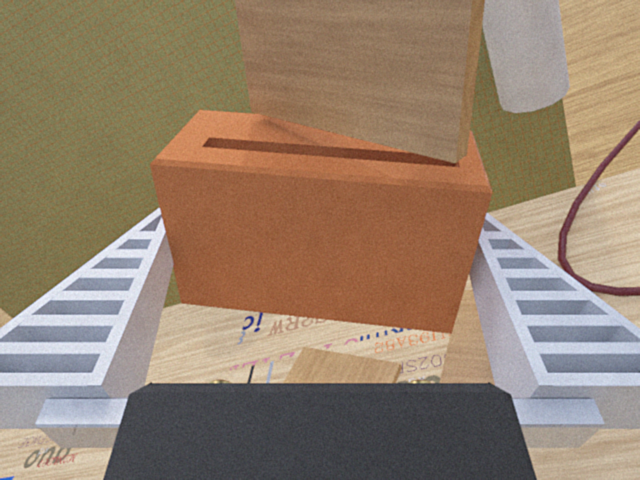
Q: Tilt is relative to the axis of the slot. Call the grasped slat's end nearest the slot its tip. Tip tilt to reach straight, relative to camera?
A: 3.8° away from the camera.
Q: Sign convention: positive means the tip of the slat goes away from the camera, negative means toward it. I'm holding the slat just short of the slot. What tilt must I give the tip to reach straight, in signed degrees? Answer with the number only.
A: 3.8
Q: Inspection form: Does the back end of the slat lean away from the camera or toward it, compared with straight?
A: The back end leans 3.8° away from the camera.
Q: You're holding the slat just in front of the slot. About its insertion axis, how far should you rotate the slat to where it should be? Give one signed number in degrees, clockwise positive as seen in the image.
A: -34.9°
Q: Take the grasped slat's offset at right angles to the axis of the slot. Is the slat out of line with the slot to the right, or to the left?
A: right
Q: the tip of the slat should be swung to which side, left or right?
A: left
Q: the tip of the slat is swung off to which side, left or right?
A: right
